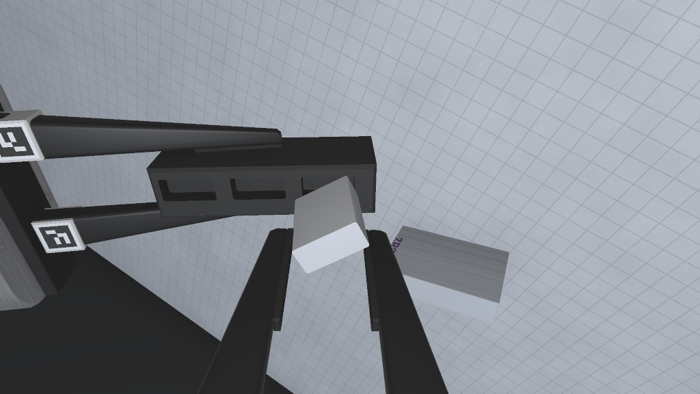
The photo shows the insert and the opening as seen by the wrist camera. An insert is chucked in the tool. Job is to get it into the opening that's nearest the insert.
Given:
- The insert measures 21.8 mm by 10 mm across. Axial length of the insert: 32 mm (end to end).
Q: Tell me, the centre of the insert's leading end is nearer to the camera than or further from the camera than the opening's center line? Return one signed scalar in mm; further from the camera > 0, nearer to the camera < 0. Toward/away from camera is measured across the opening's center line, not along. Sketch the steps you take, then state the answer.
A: Leading end at (326, 198), opening at (328, 187)
Gap along the axis ≈ 17.3 mm
Pushed straight in, it lands at (327, 175)
Its miss has a component of 11.4 px nearer to the camera
Scale that way ≈ 2.11 px/mm
Offset = 11.4 / 2.11 = 5.4 mm
=> -5.4
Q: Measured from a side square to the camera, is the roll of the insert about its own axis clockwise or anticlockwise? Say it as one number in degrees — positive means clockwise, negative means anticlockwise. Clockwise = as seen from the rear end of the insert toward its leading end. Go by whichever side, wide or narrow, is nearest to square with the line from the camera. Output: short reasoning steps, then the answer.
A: Across its leading end, its midline runs from (300, 210) to (352, 185)
Square to the camera, that would run from (297, 200) to (355, 195)
So it's rolled about 23° anticlockwise
=> -23
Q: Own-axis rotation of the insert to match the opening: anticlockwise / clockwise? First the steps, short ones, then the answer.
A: Across its leading end, its midline runs from (300, 210) to (352, 185)
Matched to the opening, that would run from (297, 199) to (355, 196)
So it's rolled about 25° anticlockwise
=> Clockwise
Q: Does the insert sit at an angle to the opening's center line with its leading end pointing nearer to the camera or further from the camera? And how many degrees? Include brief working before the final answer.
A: If it were straight, the insert would be seen about 32° from end-on
It's seen about 29° from end-on
Its rear end leans 32 - 29 = 3° nearer to the camera, so its leading end points further from the camera
=> Further, 3°
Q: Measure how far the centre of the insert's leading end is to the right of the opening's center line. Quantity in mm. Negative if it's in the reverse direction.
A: -0.6
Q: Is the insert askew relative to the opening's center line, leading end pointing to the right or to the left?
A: Left
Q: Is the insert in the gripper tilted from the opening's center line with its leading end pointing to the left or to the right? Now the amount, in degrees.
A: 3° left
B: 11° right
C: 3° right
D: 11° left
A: A
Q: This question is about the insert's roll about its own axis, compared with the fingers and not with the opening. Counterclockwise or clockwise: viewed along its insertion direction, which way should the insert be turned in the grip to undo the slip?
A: It should be turned clockwise in the grip.
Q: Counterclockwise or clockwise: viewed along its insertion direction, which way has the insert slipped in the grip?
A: It has slipped counterclockwise in the grip.
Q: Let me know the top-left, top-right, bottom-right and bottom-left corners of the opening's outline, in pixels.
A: (300, 177), (354, 176), (354, 197), (302, 198)
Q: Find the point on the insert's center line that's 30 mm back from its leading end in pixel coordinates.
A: (330, 245)
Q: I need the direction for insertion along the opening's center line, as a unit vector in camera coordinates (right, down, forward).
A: [-0.03, -0.53, 0.85]
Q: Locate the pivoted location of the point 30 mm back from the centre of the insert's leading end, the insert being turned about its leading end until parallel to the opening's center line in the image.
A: (324, 250)
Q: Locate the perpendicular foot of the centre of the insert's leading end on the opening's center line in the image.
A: (327, 210)
